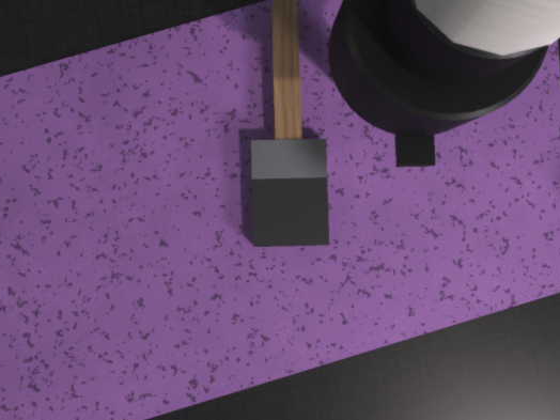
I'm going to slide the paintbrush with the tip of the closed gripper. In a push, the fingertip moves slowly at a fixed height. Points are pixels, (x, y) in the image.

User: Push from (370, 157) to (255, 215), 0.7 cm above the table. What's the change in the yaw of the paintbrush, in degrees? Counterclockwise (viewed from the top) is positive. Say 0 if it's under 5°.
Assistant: -29

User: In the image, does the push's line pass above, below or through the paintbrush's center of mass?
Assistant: Below it

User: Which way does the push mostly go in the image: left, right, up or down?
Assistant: left
